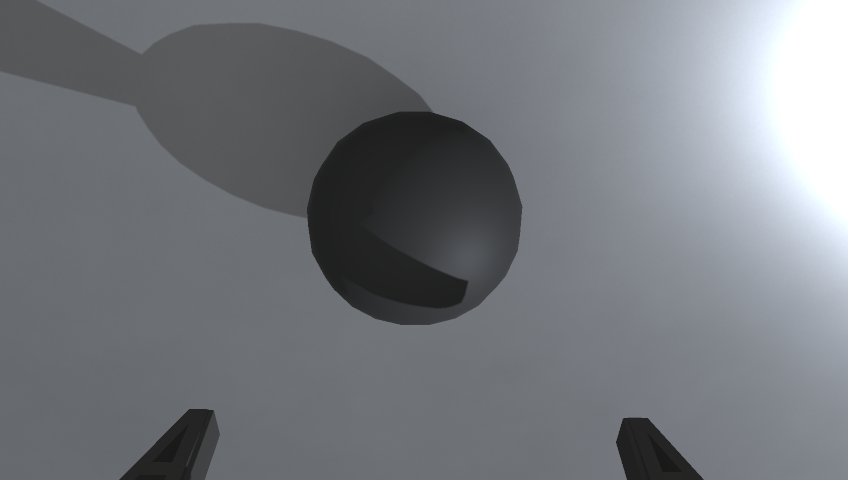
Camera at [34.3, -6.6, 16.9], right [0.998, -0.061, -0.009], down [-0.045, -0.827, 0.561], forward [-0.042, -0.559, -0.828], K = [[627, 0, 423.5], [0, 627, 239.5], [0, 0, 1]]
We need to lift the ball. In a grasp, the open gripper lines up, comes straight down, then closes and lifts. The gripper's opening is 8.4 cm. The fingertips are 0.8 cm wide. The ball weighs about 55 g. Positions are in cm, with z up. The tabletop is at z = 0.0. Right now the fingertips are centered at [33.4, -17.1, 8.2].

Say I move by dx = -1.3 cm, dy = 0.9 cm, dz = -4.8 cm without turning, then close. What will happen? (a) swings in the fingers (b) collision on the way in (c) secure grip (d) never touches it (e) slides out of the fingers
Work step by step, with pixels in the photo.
Open fingertips: [212, 255] and [528, 261]
Their height above the table: 3.4 cm
Way in: clear.
The fingers overlap it by 2.2 cm from their tips.
Width at the pads: 5.1 cm
Once gripped, the pads press on it about 20° from head-on.
Weight: about 55 g
Center of mass: [414, 218], 0.9 cm horizontally from the middle of where it's gripped
The pads can hold that.
Answer: c
